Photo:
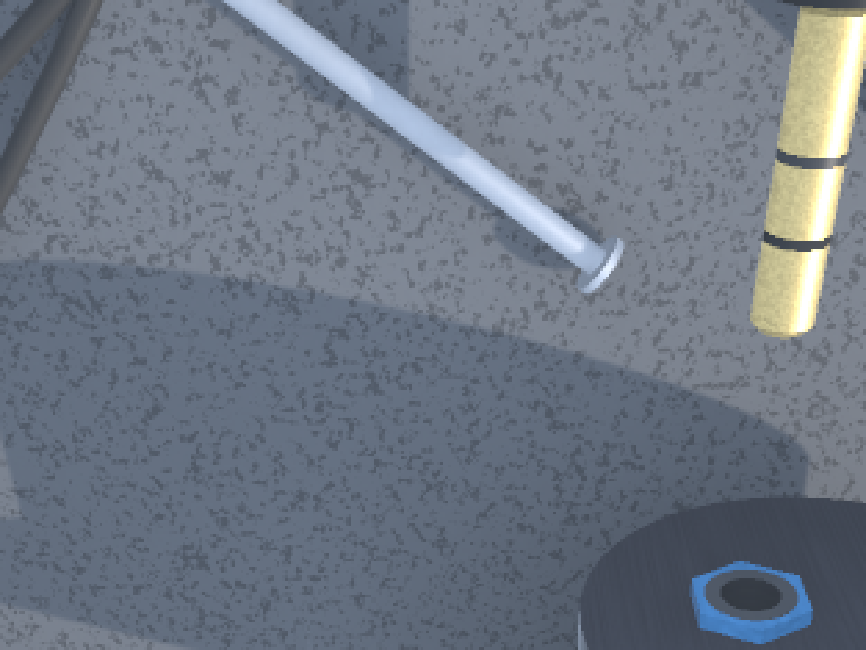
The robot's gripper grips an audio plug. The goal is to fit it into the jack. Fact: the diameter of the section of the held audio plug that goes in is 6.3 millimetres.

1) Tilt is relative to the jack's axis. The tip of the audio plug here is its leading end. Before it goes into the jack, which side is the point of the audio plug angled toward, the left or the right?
It's angled toward the left.
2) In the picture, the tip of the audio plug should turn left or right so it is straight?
right
